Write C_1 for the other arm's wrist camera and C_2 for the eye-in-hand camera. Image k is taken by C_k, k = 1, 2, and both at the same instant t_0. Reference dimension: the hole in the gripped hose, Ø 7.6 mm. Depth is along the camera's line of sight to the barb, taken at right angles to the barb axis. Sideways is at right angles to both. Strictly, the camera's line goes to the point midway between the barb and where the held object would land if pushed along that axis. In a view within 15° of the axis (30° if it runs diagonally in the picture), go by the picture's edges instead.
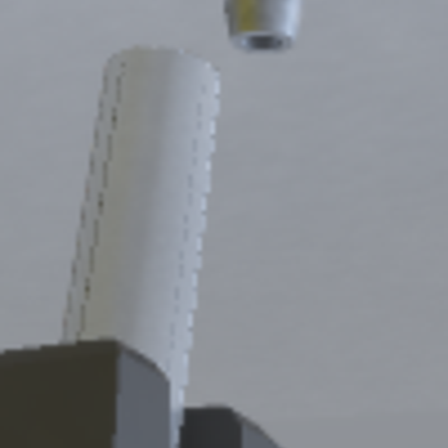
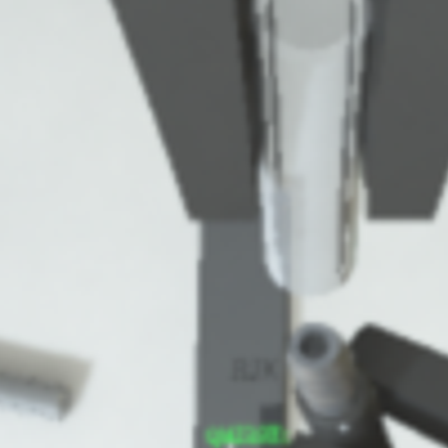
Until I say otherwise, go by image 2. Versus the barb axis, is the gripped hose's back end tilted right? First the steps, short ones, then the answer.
Leading end at [311, 255]
50 mm back along its center line: [311, 36]
If it were straight, that would be at [230, 37]
The difference has a component of 75.1 px right
At about 11.51 px/mm, that's 75.1 / 11.51 = 6.5 mm
Its back end leans asin(6.5 / 50) = 7° that way, so its leading end points left
Answer: Yes

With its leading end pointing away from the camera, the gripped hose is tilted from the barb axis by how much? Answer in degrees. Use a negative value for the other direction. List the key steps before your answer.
If it were straight, the gripped hose would be seen about 24° from end-on
It's seen about 22° from end-on
Its back end leans 24 - 22 = 2° closer to the camera, so its leading end points farther from the camera
Answer: 2

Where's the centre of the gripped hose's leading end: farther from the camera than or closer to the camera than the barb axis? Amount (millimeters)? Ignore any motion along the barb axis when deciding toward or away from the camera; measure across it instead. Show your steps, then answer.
Image 2: leading end at [311, 255], barb at [314, 345]
Image 1: leading end at [163, 72], barb at [262, 42]
Let g be the gap along the axis, d the offset away from image 2's camera, and s the offset to the right in image 2
s ≈ 3.4 mm
In image 2 it looks 9.5 mm out along the axis: 0.36 g + 0.93 d - 0.02 s = 9.5
In image 1 it looks 2.8 mm out along the axis: 0.93 g + 0.29 d - 0.23 s = 2.8
Solving: g = 0.7 mm, d = 10.0 mm
Answer: 10.0 mm farther
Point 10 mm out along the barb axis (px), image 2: [301, 313]
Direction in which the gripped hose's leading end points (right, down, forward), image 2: [0.00, 0.45, 0.89]
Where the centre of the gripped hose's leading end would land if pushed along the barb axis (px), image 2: [312, 258]
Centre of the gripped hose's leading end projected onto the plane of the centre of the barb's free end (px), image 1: [163, 63]

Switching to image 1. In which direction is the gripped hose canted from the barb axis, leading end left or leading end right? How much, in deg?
4 degrees right

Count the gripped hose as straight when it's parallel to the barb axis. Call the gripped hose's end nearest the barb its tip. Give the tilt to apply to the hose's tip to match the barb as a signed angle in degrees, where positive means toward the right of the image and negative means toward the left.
-4°

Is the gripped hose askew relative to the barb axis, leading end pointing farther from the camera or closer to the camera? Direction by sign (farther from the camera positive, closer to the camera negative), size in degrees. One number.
7
